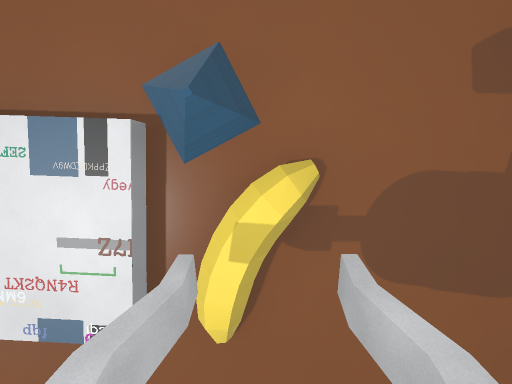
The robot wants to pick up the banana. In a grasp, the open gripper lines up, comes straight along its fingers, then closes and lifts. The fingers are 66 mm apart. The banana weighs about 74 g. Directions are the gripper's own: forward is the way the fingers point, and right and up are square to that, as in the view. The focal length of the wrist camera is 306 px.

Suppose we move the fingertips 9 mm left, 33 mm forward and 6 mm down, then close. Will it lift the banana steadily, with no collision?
No

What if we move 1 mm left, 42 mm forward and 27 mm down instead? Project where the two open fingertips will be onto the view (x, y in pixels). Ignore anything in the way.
[211, 269] and [318, 269]

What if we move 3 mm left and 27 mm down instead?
[195, 320] and [328, 320]
